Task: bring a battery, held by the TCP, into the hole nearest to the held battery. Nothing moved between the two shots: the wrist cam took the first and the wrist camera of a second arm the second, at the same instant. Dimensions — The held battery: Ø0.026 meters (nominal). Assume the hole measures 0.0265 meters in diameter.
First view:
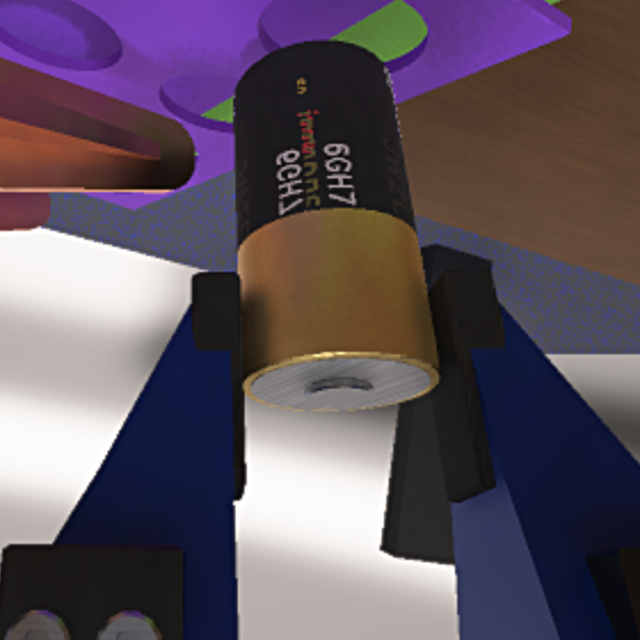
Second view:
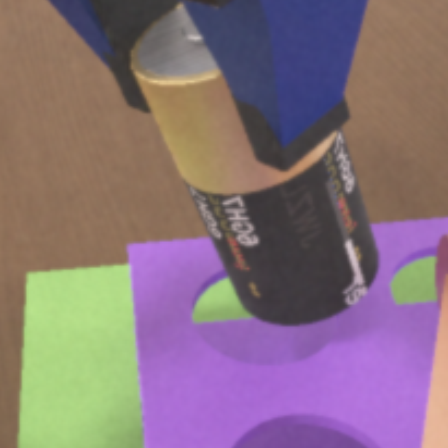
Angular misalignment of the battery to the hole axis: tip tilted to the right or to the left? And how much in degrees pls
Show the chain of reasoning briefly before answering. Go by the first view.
Tip at (310, 97)
50 mm back along its center line: (338, 387)
If it were straight, that would be at (258, 395)
The difference has a component of 73.8 px to the right
At about 7.09 px/mm, that's 73.8 / 7.09 = 10.4 mm
Its rear end leans asin(10.4 / 50) = 12° that way, so its tip points to the left
Answer: left, 12 degrees
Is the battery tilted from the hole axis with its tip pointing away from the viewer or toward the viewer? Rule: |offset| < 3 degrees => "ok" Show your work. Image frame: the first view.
If it were straight, the battery would be seen about 63° from end-on
It's seen about 49° from end-on
Its rear end leans 63 - 49 = 14° toward the viewer, so its tip points away from the viewer
Answer: away
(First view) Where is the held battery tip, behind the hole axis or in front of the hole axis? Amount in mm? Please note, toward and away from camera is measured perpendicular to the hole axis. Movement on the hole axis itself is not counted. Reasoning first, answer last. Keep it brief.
The first view: tip at (310, 97), hole at (339, 37)
The second view: tip at (306, 271), hole at (265, 310)
Let g be the gap along the axis, d the offset away from the first view's camera, and s the offset to the right in the first view
s ≈ -3.0 mm
In the first view it looks 9.8 mm out along the axis: 0.85 g + 0.52 d + 0.01 s = 9.8
In the second view it looks 6.8 mm across the axis (right is positive): 0.67 d - 0.74 s = 6.8
Solving: g = 7.4 mm, d = 6.8 mm
Answer: behind, 6.8 mm
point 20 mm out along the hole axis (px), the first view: (320, 155)
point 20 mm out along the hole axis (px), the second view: (270, 224)
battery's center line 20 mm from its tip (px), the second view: (274, 186)
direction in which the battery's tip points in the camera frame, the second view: [0.34, 0.72, 0.61]
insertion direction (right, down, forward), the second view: [0.01, 0.77, 0.64]
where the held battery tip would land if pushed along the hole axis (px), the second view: (303, 301)
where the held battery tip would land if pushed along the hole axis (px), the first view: (317, 57)
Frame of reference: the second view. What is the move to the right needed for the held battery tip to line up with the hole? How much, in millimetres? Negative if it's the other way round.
-6.7
